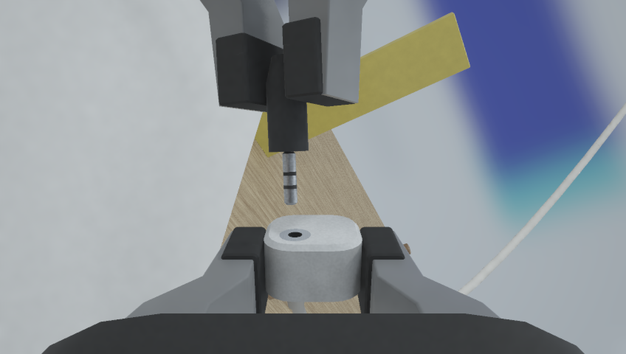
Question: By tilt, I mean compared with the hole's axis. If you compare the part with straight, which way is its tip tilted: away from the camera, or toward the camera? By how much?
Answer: Toward the camera, 11 degrees

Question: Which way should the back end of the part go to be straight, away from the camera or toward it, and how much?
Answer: Toward the camera, 11 degrees.

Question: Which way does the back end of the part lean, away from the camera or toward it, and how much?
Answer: Away from the camera, 11 degrees.

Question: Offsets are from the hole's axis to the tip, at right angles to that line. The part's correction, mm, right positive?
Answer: 1.0 mm

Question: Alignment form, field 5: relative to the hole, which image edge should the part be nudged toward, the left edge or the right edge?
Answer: Right edge

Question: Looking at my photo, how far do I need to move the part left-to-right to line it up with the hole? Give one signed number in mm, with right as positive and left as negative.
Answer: +1.0 mm

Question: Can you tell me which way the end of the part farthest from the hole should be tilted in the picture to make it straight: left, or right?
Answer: Right

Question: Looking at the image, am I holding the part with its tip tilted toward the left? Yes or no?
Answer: No

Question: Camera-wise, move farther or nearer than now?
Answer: Farther
